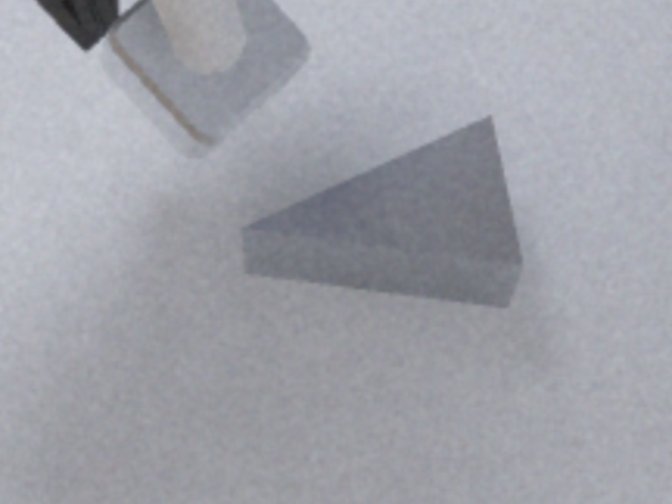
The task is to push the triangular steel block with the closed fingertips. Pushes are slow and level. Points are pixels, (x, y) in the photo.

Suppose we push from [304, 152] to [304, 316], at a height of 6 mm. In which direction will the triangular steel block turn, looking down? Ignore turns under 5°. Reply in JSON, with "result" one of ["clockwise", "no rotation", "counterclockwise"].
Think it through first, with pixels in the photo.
In the photo, it goes mostly down.
The center of mass is at [414, 226]. Projected to the push's height, it's at [412, 241].
The push's line passes left of the center of mass.
Pushing down, left of the center of mass, turns it counterclockwise.
Answer: {"result": "counterclockwise"}
